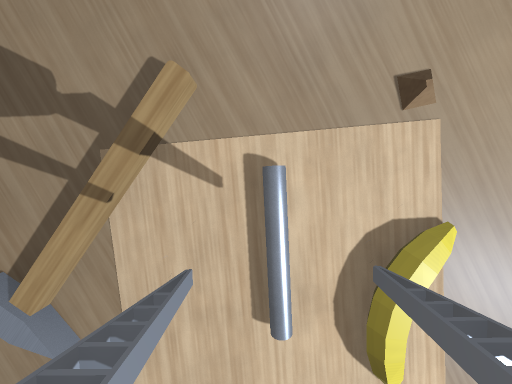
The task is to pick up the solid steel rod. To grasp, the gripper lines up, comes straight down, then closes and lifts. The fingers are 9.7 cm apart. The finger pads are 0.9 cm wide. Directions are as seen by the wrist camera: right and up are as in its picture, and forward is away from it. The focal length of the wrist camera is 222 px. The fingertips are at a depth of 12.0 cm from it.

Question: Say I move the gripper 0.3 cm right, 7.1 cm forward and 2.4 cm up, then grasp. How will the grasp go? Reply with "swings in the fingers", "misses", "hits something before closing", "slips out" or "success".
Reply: success

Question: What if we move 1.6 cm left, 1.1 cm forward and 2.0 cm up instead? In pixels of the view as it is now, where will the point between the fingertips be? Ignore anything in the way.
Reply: [253, 234]

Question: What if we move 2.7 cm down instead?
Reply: [282, 324]

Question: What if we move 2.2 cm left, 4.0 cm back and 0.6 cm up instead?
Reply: [233, 300]

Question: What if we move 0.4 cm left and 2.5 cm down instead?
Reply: [274, 321]
